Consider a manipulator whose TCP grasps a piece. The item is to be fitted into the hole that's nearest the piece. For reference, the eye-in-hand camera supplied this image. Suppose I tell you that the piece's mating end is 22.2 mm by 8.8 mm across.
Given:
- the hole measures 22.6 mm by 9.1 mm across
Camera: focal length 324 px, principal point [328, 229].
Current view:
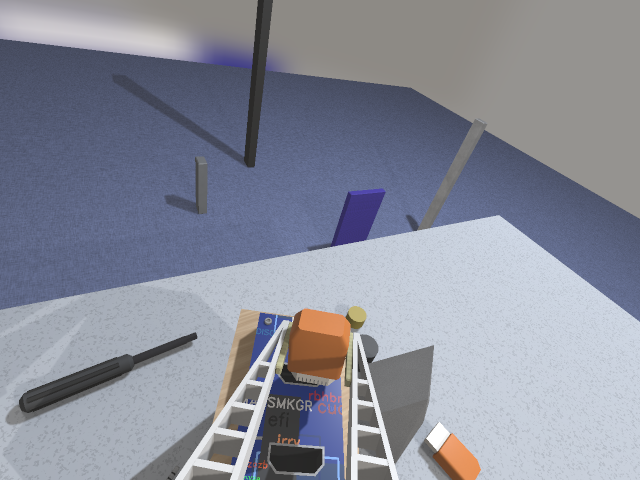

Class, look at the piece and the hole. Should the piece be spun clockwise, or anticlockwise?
anticlockwise

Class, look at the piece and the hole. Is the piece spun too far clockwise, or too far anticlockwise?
clockwise

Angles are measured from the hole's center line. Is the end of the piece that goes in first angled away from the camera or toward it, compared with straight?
away

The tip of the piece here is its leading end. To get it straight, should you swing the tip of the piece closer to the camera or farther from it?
closer

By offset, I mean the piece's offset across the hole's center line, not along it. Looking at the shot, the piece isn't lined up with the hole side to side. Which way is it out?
Right

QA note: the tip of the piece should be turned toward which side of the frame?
Left

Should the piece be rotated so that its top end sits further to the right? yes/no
yes
